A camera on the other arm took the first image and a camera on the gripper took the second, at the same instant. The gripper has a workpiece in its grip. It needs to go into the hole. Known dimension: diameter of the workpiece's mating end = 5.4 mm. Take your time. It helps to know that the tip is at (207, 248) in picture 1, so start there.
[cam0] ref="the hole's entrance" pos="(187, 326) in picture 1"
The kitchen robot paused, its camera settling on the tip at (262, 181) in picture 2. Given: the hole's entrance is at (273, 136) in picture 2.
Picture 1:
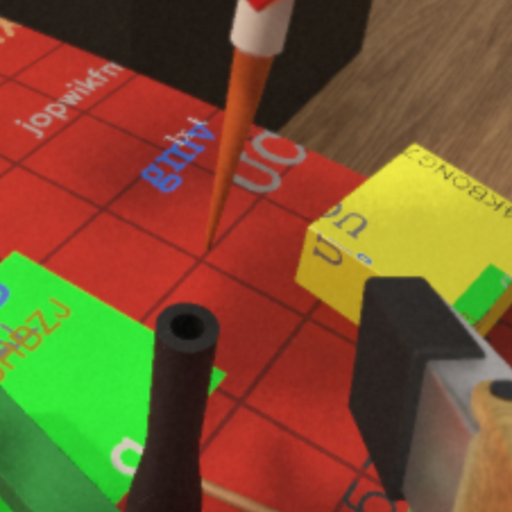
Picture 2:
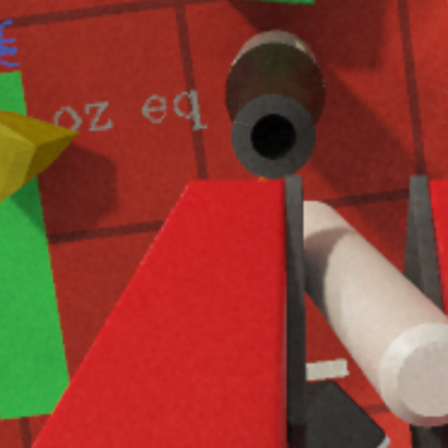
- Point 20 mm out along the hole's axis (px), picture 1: (196, 248)
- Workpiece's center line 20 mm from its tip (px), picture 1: (232, 144)
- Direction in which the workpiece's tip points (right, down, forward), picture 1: [-0.13, 0.72, 0.68]
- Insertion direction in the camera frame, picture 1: [-0.02, 0.66, 0.75]
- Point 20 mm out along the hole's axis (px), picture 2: (272, 154)
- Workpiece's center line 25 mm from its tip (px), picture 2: (292, 216)
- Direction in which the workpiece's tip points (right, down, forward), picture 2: [-0.15, -0.17, 0.97]
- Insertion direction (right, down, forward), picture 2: [-0.01, -0.17, 0.99]
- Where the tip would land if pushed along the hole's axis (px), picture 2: (263, 157)
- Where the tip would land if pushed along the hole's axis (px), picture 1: (194, 339)
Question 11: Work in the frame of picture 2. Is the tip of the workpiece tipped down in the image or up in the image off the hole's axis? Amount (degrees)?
0°
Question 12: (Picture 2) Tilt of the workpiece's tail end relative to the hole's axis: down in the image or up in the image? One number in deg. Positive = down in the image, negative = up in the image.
0
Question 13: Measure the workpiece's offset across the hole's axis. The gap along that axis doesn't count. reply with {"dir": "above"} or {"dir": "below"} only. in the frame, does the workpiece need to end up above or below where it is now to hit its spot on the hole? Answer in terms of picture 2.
{"dir": "above"}
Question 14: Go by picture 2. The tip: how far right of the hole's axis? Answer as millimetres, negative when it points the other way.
-1.3
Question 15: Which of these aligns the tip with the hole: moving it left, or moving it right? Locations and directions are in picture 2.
Right
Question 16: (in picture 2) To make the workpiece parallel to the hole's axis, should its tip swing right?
Yes
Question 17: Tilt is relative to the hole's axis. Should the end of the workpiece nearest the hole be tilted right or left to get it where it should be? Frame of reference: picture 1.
right
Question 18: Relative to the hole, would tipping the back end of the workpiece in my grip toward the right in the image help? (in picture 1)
No
